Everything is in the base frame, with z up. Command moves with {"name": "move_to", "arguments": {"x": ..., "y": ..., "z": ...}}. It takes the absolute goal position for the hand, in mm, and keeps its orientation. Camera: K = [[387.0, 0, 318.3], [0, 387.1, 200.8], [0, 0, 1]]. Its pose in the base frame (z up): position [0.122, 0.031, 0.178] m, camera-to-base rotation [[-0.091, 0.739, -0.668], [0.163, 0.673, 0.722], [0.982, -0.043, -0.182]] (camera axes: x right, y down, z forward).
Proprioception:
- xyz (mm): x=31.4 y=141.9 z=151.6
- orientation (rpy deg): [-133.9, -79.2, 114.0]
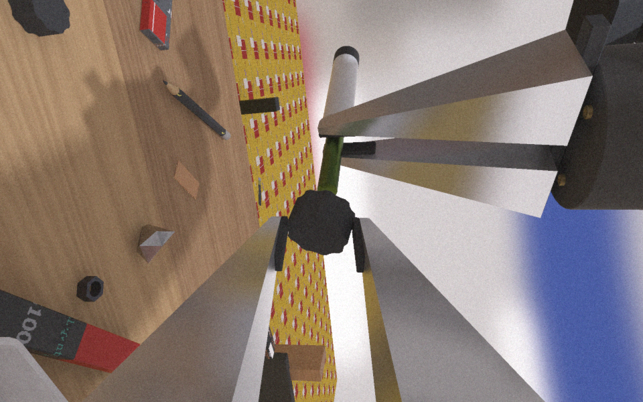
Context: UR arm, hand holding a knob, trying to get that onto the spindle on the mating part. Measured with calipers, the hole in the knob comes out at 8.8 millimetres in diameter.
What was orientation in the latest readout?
[-133.9, -79.2, 114.0]
